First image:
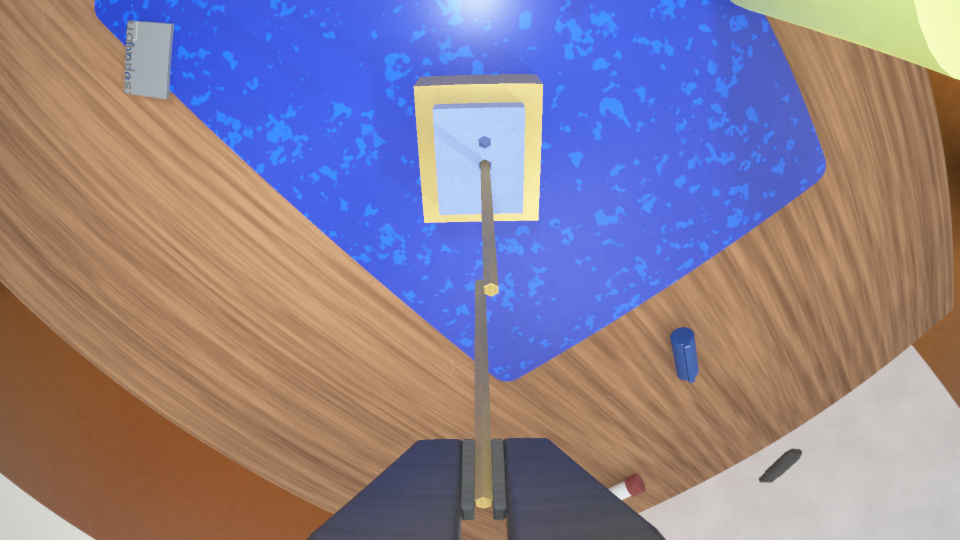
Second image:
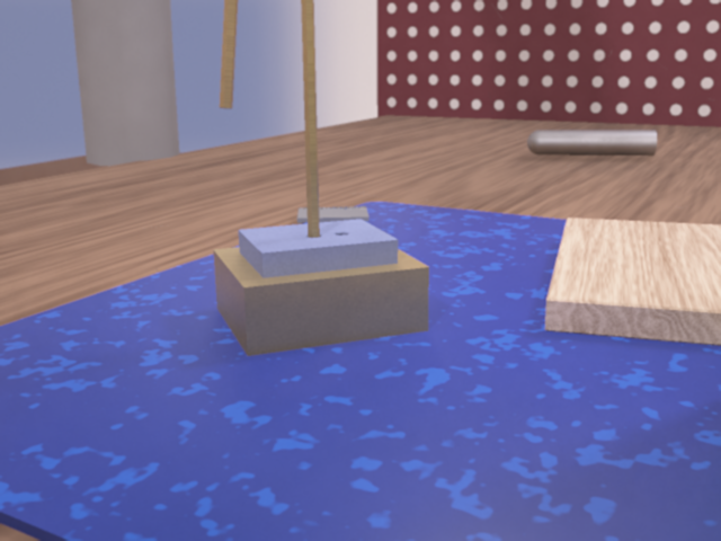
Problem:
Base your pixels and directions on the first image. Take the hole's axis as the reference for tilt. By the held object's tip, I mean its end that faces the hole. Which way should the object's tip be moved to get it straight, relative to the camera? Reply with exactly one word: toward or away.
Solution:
toward
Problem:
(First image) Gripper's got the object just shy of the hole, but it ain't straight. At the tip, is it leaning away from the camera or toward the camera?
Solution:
Away
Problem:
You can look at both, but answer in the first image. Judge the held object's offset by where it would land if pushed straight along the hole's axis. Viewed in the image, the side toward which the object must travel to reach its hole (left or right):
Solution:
Right
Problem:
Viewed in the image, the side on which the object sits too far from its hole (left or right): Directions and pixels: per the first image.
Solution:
Left
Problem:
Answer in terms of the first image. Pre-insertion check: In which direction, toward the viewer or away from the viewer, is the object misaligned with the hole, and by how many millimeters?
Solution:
Away from the viewer, 30 mm
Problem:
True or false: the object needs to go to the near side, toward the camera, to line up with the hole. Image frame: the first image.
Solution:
True
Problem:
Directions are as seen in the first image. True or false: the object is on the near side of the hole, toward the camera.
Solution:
False
